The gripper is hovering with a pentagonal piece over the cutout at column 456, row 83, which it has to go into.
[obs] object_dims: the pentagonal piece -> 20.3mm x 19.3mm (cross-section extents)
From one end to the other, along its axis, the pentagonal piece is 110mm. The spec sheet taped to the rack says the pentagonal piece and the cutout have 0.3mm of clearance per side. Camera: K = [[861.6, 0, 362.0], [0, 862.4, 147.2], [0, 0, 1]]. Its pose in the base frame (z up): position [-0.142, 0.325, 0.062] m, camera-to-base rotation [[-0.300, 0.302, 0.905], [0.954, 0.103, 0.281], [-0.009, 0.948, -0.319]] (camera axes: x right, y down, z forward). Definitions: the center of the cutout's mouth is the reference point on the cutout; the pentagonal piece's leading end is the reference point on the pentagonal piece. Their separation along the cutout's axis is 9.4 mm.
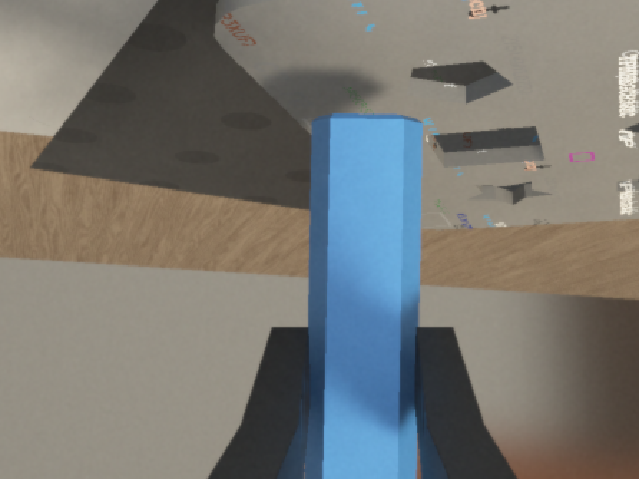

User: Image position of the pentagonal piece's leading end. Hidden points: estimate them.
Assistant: [367, 116]

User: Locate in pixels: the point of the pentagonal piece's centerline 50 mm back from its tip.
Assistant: [362, 397]

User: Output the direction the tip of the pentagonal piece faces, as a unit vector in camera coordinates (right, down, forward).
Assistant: [0.02, -1.00, 0.03]

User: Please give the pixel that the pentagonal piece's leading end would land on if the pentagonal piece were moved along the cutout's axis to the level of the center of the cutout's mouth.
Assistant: [367, 68]

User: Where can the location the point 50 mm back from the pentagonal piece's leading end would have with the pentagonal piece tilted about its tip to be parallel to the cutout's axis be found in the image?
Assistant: [365, 407]

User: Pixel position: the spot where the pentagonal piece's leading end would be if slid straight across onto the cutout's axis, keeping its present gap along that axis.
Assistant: [457, 129]

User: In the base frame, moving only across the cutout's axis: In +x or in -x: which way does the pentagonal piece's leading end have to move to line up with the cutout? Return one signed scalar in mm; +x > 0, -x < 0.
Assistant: +1.3

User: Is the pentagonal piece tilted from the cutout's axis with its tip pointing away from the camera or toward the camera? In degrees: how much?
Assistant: Toward, 17°

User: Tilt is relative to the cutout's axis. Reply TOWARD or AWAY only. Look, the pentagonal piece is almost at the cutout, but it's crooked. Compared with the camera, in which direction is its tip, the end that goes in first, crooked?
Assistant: TOWARD

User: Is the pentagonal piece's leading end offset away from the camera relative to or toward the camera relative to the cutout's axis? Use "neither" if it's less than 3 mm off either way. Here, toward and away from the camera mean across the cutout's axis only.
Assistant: Toward

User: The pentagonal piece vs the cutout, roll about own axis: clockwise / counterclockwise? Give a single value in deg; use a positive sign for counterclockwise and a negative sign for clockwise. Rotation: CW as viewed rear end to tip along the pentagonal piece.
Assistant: -16

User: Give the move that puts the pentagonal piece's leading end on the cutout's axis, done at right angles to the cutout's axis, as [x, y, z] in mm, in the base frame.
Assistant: [1.3, 18.1, 0.0]

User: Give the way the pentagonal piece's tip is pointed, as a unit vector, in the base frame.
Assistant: [-0.28, -0.08, -0.96]

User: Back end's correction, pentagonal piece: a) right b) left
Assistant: a

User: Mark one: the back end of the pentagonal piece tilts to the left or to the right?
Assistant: left

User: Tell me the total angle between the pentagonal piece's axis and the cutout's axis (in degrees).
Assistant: 17°
